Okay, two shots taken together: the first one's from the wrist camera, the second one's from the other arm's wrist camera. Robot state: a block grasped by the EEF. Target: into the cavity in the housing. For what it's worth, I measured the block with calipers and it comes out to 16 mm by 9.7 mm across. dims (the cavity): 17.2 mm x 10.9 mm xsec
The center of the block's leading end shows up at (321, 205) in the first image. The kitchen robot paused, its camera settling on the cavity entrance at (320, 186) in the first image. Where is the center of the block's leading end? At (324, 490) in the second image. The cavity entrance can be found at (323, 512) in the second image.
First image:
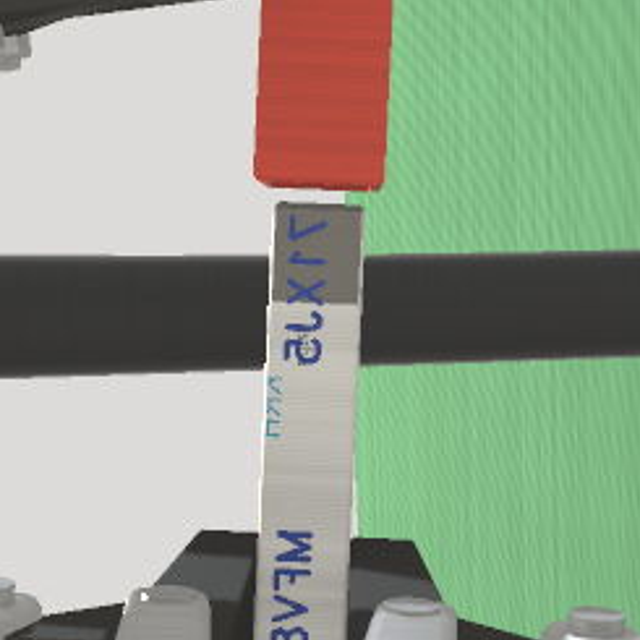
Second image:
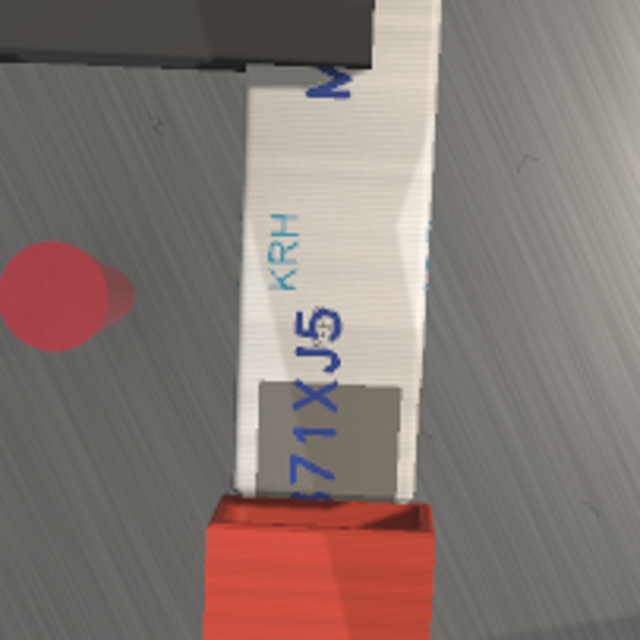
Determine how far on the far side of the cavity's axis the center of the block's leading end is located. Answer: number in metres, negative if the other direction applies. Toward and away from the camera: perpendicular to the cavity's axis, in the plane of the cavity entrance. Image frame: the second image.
0.0001

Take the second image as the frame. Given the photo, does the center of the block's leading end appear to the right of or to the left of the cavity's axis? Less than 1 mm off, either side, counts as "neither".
neither

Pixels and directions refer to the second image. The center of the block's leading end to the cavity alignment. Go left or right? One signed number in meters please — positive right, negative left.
0.0000

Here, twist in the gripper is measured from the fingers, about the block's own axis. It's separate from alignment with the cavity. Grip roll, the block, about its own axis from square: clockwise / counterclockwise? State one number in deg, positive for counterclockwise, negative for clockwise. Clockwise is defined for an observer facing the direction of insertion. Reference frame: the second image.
0.0
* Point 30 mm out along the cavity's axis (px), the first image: (308, 461)
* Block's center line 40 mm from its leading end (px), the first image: (304, 570)
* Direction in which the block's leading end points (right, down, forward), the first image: [0.05, -1.00, -0.04]
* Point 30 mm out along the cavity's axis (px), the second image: (338, 172)
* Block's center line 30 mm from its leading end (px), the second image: (339, 149)
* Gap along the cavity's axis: 0.0020 m
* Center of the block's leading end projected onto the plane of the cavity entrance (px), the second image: (323, 512)
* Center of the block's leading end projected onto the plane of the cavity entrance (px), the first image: (322, 186)

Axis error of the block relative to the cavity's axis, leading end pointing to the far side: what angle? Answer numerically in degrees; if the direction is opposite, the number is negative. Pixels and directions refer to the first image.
0.0
